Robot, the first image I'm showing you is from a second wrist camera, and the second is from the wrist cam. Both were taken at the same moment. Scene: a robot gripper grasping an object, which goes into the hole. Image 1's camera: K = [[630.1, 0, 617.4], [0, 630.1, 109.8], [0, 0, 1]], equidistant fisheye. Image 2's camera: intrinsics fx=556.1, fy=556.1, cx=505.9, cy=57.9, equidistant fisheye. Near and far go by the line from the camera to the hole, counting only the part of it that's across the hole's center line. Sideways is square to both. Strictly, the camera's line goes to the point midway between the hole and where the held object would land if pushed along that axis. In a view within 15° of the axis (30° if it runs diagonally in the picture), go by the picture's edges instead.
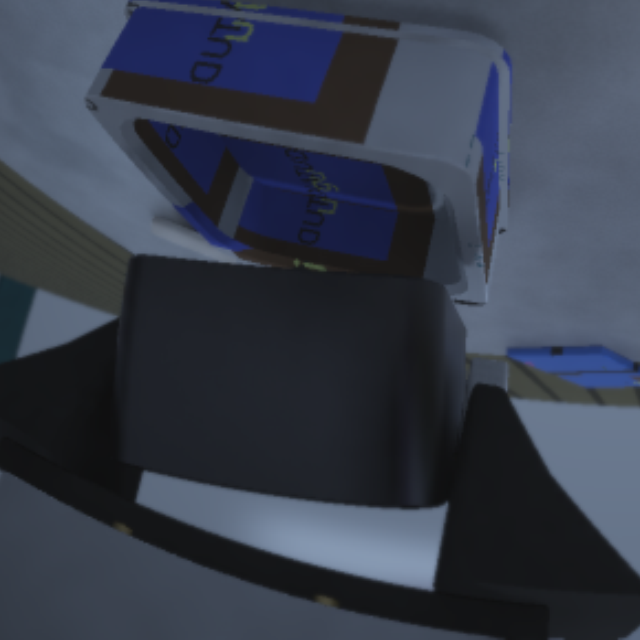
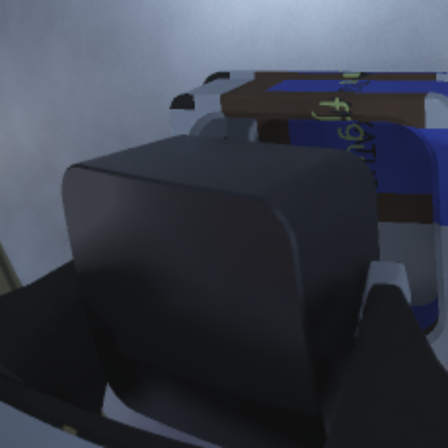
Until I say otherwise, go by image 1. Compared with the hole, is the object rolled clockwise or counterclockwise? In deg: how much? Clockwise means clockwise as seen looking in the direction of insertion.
0 degrees
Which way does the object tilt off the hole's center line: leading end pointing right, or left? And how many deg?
left, 9 degrees
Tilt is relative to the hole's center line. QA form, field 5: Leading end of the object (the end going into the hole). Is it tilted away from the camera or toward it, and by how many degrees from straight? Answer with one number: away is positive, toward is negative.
-2°
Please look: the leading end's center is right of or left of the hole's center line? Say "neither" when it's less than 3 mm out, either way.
right
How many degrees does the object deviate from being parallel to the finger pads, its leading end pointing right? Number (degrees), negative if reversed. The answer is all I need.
-8
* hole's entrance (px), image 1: [303, 224]
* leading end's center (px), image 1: [313, 302]
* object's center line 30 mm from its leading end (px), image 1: [307, 453]
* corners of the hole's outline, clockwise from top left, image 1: [111, 116], [436, 177], [462, 298], [230, 250]
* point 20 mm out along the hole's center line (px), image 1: [278, 316]
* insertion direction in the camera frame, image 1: [0.07, -0.82, 0.57]
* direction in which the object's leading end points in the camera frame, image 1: [-0.05, -0.88, 0.47]
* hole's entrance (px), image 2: [311, 241]
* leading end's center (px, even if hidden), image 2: [267, 262]
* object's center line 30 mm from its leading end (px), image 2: [191, 317]
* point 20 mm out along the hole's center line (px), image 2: [284, 280]
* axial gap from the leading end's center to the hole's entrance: 15.1 mm
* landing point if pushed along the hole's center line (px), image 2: [289, 234]
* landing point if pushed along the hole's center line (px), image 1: [331, 233]
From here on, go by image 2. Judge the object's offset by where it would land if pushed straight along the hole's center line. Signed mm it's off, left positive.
5.6 mm
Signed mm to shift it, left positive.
-5.6 mm
